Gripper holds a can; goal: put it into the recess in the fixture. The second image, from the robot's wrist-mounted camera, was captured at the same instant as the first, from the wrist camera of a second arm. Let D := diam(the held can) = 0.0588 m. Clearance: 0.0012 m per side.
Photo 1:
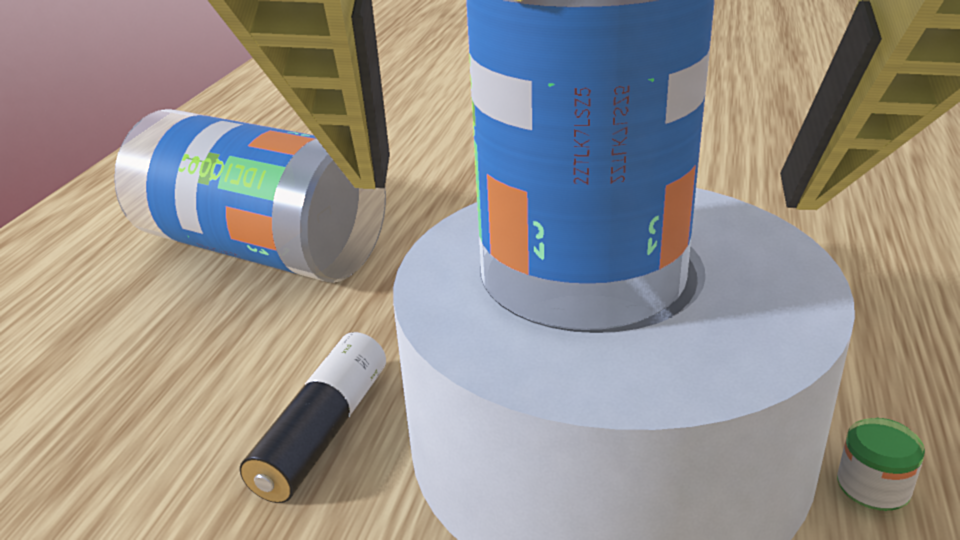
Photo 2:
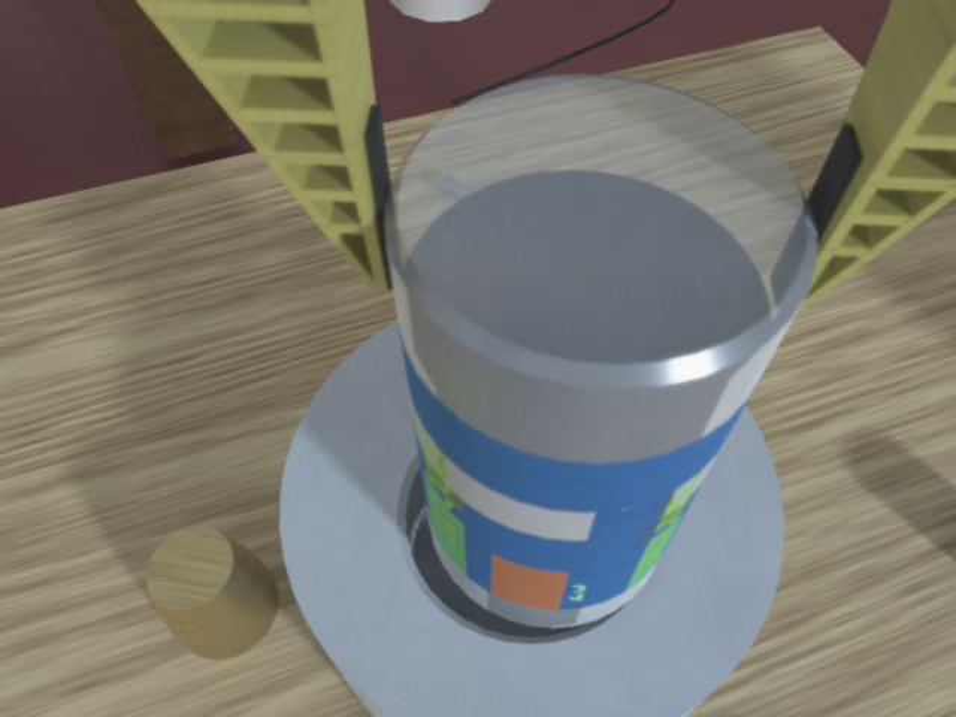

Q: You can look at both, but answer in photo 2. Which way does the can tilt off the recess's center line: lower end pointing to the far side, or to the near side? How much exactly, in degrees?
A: 0.0°
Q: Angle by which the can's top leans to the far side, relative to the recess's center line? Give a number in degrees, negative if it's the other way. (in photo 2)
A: 0.0
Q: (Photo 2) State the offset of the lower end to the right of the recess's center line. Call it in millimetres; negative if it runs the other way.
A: 4.8
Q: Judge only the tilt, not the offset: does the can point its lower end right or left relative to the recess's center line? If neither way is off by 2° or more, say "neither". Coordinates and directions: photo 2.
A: neither
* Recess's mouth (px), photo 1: x=591, y=267
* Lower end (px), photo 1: x=582, y=274
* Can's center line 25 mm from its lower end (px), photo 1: x=584, y=197
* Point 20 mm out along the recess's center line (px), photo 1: x=592, y=206
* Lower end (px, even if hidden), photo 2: x=546, y=510
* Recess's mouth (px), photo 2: x=526, y=509
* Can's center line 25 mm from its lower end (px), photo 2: x=553, y=465
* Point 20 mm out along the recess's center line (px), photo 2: x=531, y=474
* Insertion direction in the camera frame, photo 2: [0.00, 0.56, 0.83]
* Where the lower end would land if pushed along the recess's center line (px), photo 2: x=546, y=510
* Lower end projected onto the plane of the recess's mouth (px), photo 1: x=582, y=274
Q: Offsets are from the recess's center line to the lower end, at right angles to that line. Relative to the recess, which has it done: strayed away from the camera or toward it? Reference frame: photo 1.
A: toward
